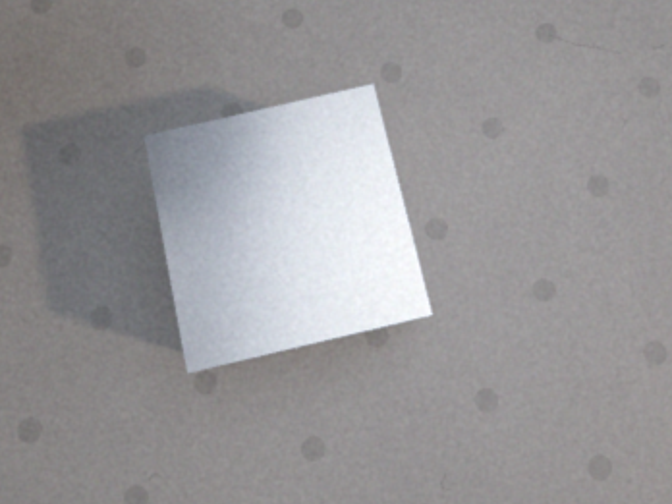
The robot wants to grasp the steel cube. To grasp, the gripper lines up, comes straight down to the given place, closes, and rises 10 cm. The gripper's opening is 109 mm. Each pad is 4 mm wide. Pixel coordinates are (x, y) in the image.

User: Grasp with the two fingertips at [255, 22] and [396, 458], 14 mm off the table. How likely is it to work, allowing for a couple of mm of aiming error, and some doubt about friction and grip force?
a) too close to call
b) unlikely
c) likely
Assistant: c
